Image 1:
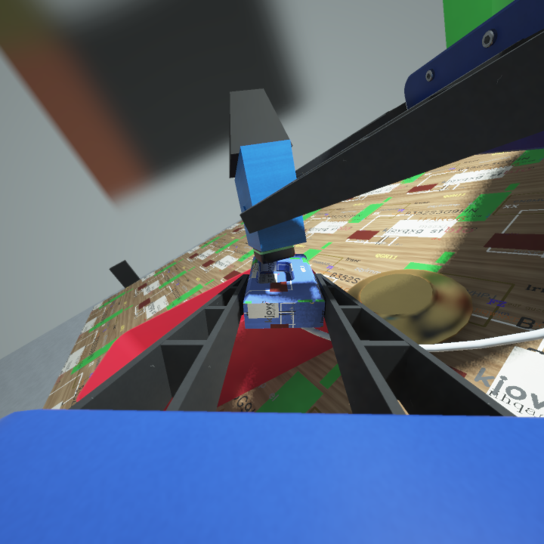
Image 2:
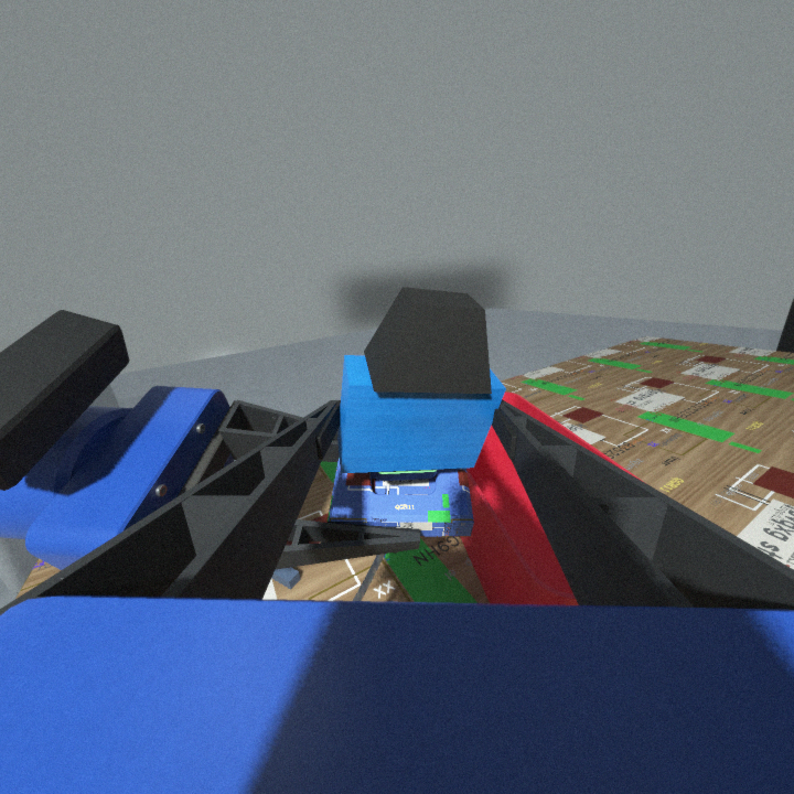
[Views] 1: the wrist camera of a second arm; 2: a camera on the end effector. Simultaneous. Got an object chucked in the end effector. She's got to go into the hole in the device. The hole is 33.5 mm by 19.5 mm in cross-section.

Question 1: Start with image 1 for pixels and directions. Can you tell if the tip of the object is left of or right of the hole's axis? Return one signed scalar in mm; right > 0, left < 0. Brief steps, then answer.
Tip at (274, 257), hole at (275, 270)
Gap along the axis ≈ 7.7 mm
Pushed straight in, it lands at (274, 270)
Its miss has a component of 0.6 px left
Scale that way ≈ 1.74 px/mm
Offset = 0.6 / 1.74 = 0.3 mm
So: -0.3

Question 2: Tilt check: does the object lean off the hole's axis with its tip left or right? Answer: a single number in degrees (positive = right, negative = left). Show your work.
Tip at (274, 257)
50 mm back along its center line: (256, 163)
If it were straight, that would be at (271, 158)
The difference has a component of 16.8 px left
At about 2.01 px/mm, that's 16.8 / 2.01 = 8.4 mm
Its rear end leans asin(8.4 / 50) = 10° that way, so its tip points right
So: 10

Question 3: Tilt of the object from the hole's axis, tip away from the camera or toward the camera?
Toward

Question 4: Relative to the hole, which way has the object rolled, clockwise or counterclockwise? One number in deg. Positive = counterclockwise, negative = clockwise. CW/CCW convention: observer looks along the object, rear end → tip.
13
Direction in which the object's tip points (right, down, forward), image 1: [0.19, 0.96, 0.20]
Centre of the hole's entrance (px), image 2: (403, 475)
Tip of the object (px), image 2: (402, 464)
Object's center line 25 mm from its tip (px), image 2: (412, 422)
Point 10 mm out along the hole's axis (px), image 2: (402, 462)
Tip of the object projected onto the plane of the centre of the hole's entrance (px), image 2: (403, 474)

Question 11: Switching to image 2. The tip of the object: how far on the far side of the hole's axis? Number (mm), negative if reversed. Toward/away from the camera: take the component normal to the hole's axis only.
0.4
